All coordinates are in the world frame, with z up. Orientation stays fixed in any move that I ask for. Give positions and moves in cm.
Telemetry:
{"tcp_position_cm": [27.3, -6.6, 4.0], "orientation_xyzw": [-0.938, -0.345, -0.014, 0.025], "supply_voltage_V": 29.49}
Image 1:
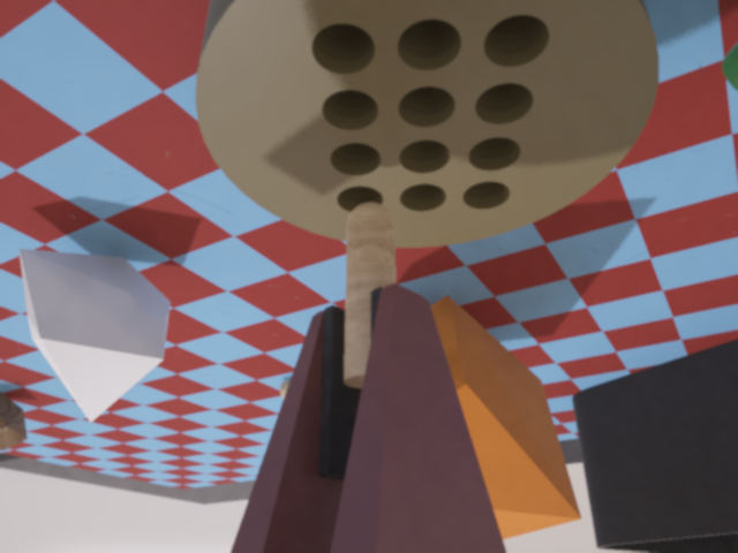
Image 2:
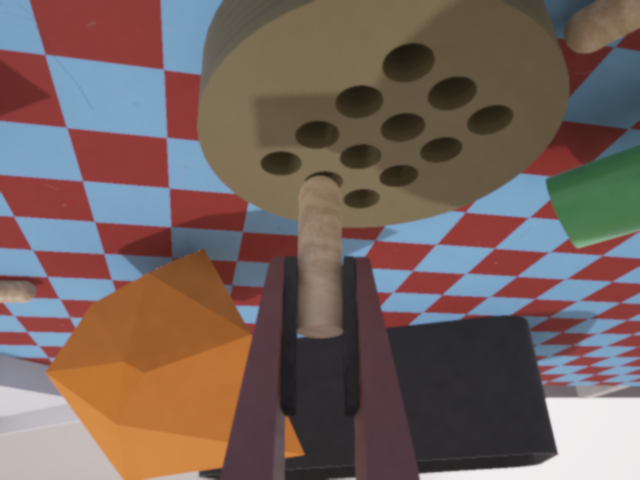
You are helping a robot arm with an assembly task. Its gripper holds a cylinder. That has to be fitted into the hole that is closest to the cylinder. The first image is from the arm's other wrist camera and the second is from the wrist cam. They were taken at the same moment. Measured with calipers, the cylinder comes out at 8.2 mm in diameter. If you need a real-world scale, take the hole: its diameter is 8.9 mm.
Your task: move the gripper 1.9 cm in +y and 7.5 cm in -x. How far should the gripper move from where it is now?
[-7.5, 1.9, 0.0]
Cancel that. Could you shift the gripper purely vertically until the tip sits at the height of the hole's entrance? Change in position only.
[0.0, 0.0, -0.8]
